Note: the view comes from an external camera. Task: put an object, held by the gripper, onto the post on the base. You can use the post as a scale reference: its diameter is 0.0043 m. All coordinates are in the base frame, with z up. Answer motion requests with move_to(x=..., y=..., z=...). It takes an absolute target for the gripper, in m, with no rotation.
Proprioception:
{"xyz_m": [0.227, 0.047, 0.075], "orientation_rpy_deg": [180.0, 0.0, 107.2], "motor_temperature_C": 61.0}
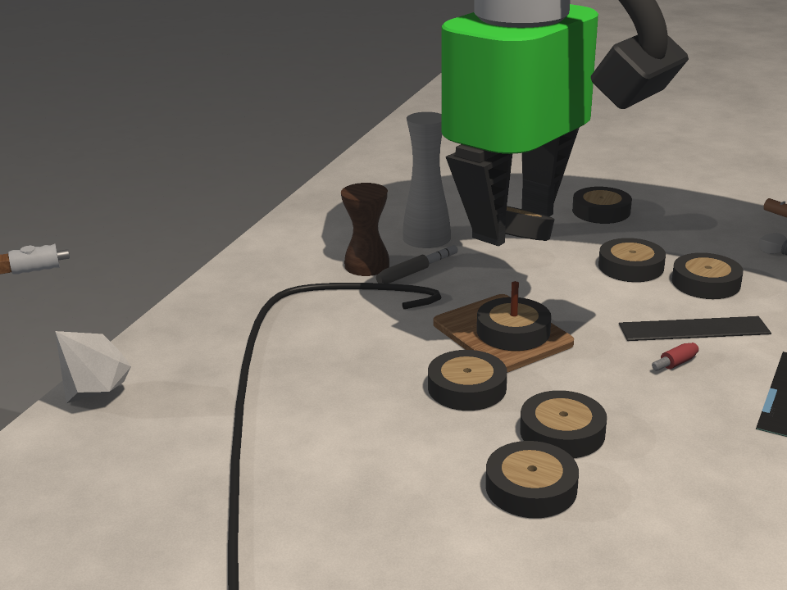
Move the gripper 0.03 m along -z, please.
move_to(x=0.227, y=0.047, z=0.045)
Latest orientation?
[180.0, 0.0, 107.2]
